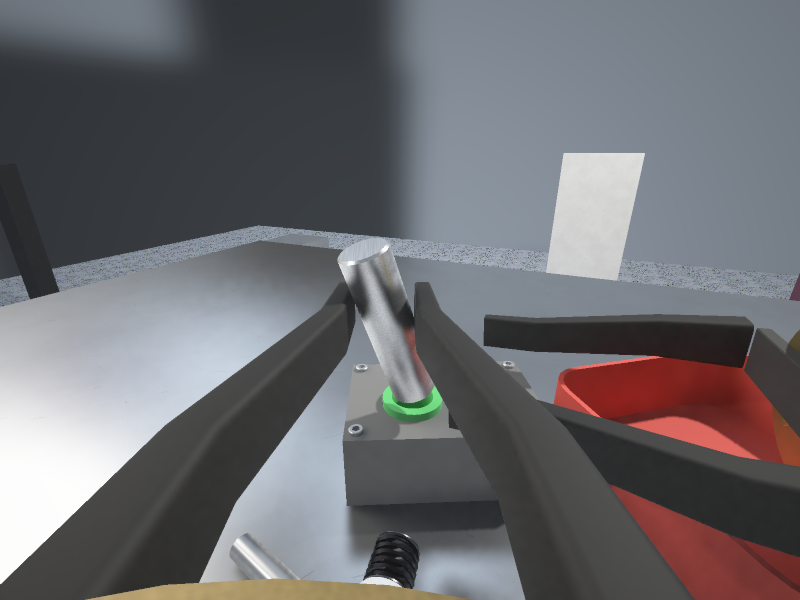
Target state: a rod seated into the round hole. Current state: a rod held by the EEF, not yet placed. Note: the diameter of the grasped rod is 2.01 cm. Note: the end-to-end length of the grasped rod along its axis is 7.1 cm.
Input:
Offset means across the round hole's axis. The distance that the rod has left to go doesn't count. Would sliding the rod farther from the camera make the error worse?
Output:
No

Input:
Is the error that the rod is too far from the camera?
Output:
No

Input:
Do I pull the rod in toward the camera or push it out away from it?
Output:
Push it out away from the camera, 9.8 mm.

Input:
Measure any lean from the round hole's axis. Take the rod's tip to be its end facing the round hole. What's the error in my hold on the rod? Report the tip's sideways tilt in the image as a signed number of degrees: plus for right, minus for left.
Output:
16°

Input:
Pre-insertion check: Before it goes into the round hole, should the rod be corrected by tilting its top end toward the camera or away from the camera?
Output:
Its top end should be tilted 11° away from the camera.
